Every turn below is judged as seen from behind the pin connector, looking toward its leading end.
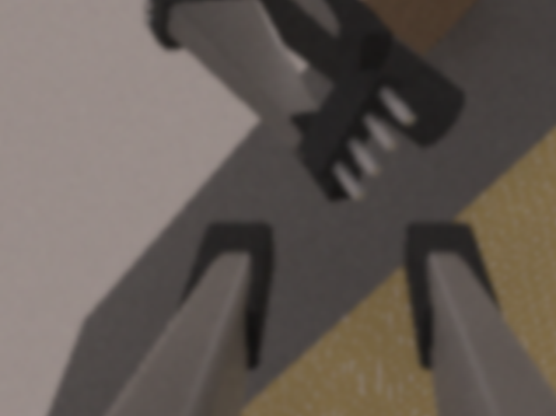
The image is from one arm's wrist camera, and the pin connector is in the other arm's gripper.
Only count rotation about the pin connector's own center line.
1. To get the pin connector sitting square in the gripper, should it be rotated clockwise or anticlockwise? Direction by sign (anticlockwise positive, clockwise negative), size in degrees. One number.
-23
